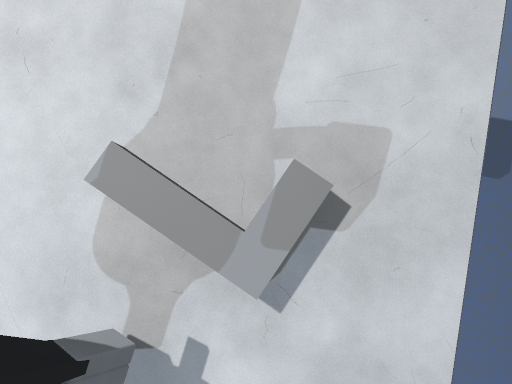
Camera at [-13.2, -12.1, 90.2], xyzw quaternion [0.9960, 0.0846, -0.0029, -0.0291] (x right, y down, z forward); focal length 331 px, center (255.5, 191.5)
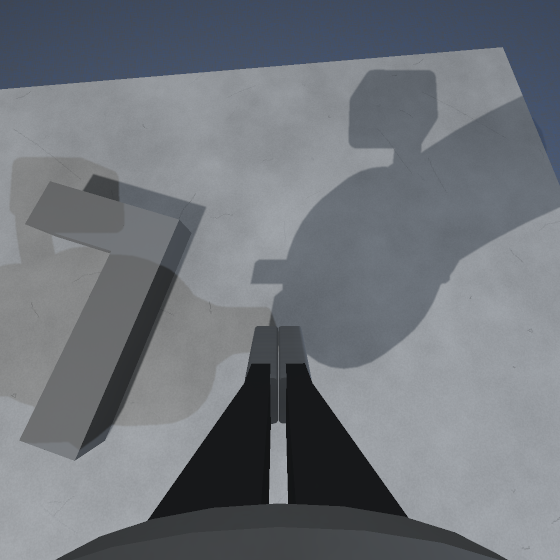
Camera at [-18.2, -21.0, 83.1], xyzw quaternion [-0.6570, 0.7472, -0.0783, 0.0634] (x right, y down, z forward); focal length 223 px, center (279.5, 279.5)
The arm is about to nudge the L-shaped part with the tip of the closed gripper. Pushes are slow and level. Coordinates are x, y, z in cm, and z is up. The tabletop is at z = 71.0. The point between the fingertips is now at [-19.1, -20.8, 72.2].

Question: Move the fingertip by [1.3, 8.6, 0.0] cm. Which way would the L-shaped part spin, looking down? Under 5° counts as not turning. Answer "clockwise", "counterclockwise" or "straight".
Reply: clockwise
